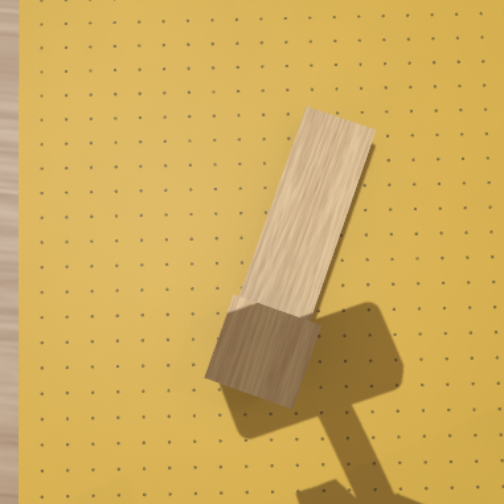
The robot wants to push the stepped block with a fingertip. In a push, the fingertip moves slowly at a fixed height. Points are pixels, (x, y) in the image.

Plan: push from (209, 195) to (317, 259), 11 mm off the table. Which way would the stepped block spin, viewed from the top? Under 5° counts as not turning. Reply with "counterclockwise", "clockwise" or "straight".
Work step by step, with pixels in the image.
In the image, it goes mostly right.
The center of mass is at (282, 287).
The push's line passes above the center of mass.
Pushing right, above the center of mass, turns it clockwise.
Answer: clockwise
